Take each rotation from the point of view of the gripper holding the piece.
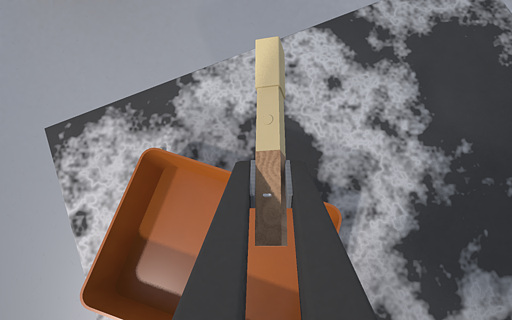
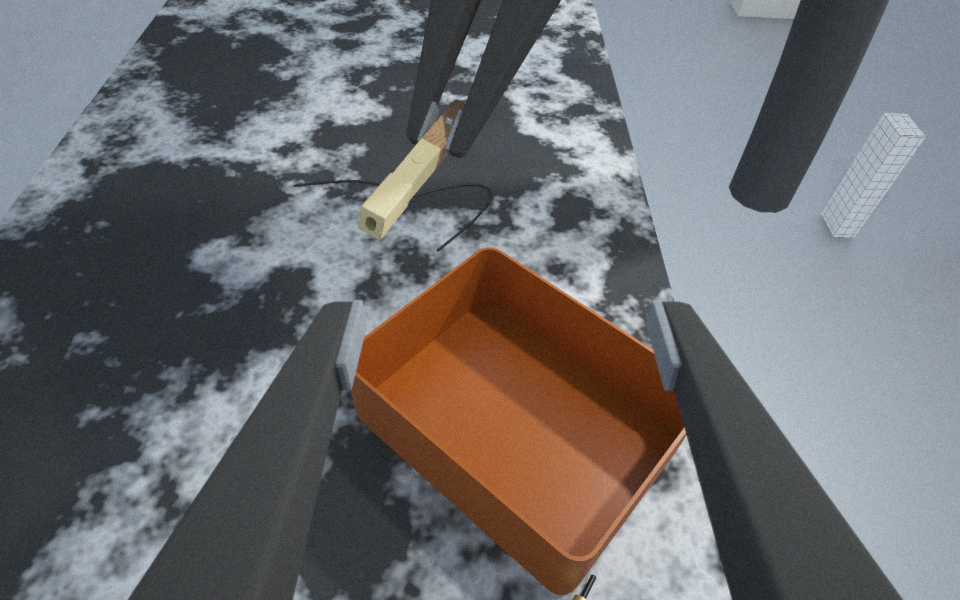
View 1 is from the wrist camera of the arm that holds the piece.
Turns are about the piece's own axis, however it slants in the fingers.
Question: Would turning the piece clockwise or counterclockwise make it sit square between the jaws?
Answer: Clockwise
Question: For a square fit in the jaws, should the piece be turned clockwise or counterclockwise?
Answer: Clockwise
